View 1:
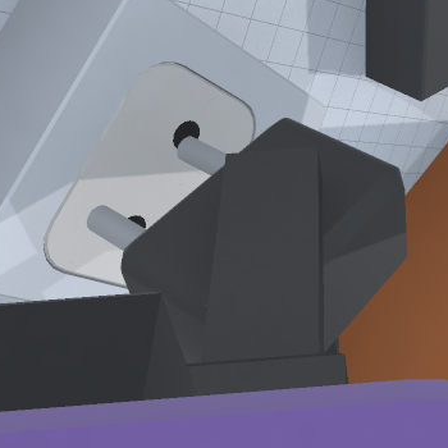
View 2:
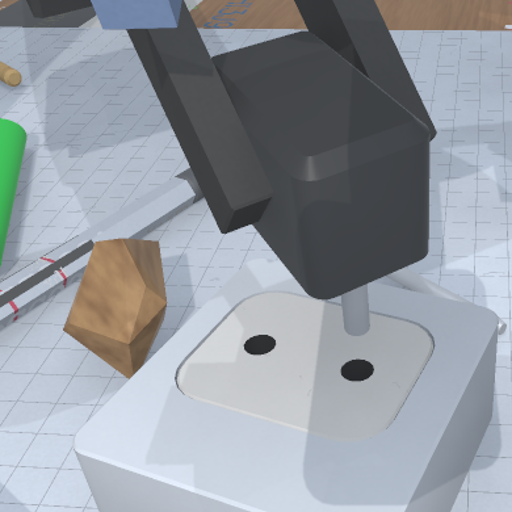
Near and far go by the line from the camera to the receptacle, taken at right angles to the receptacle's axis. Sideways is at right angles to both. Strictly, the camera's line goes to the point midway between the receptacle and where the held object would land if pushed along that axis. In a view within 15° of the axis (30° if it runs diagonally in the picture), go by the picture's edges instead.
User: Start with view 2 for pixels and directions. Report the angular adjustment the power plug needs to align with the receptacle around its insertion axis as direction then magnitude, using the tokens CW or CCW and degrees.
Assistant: CCW 36
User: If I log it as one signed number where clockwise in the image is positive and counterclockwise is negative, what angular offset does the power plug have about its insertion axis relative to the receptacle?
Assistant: 36°
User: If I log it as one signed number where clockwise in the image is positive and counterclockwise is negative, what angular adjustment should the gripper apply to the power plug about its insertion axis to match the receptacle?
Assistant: -36°
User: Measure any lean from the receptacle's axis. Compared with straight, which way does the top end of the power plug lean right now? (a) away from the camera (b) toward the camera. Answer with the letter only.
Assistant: b
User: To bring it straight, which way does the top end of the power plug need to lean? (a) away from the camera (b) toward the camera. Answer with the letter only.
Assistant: a
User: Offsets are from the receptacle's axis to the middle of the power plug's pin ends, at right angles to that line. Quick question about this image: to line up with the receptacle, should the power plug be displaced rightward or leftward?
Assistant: It should be displaced leftward.
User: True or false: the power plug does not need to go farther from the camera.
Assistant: True
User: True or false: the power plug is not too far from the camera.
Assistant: False
